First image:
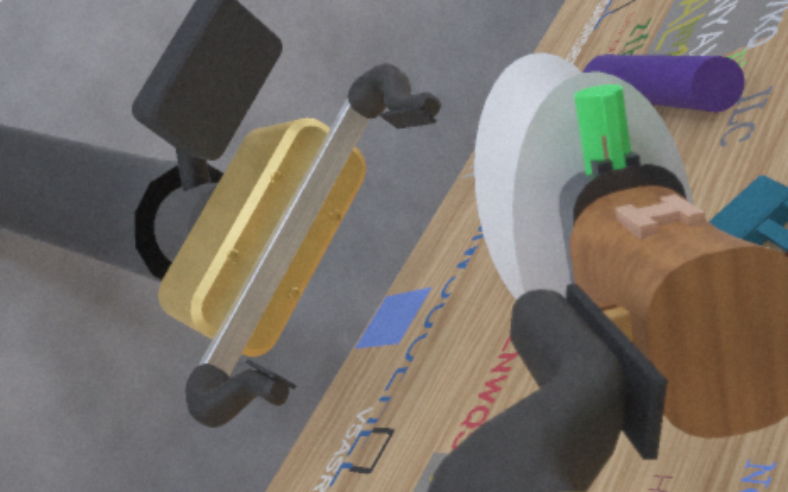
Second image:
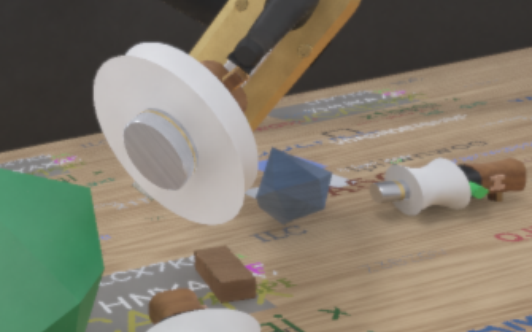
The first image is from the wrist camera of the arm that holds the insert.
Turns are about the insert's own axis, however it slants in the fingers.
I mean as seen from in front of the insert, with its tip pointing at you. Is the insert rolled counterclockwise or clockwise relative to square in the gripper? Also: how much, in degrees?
14° clockwise
